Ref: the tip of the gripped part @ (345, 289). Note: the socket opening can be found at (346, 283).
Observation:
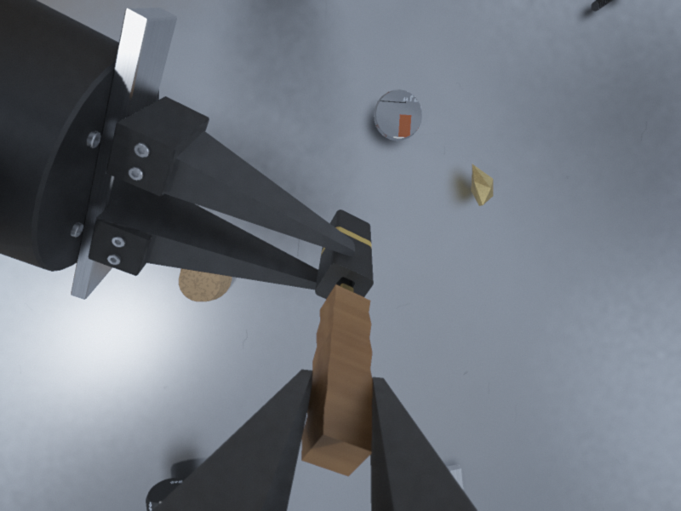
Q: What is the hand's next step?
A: It's lined up and straight, so slide it straight in.

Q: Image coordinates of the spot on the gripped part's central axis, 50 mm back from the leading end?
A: (339, 402)

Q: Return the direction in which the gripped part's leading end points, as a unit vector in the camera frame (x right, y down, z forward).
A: [0.04, -0.52, 0.85]

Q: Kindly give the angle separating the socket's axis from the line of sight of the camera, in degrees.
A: 36°

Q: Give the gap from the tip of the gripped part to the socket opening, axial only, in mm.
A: 3.4 mm

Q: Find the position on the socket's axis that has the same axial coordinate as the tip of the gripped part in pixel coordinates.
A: (345, 289)

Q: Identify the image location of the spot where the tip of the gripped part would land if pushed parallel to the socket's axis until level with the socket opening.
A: (346, 283)
